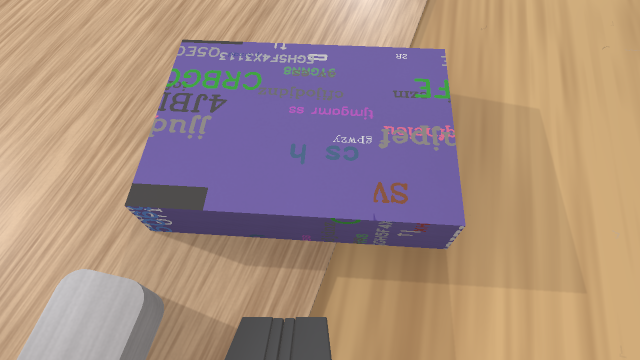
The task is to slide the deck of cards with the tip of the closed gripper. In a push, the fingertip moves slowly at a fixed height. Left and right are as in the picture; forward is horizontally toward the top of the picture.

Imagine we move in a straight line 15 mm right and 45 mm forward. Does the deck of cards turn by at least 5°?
Yes.
